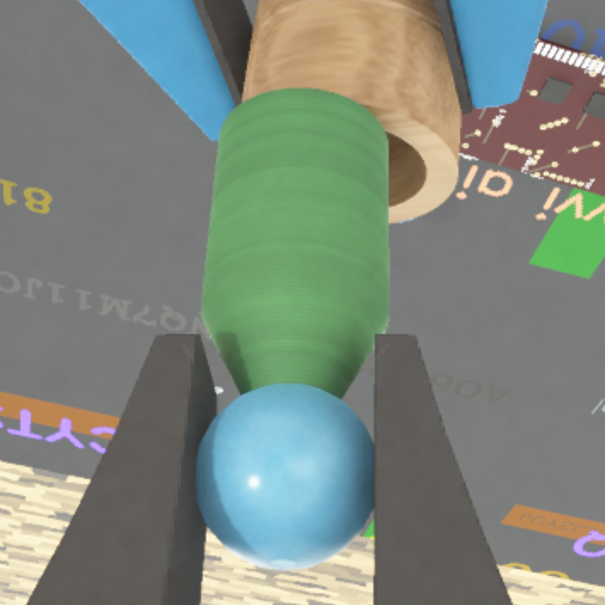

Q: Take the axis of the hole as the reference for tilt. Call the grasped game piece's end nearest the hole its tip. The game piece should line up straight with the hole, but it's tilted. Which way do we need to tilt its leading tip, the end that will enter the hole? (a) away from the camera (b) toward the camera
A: b

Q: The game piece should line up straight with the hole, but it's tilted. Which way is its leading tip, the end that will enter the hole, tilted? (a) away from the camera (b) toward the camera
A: a

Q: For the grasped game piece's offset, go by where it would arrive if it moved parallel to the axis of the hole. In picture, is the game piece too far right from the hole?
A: No

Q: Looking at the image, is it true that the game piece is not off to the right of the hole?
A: Yes

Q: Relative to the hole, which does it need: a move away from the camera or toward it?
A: away

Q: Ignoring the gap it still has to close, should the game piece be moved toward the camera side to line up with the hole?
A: No

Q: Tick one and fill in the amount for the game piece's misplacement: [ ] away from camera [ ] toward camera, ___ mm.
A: Toward camera, 7 mm

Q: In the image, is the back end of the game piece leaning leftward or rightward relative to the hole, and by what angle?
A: Rightward, 3°

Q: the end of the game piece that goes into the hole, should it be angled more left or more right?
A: right
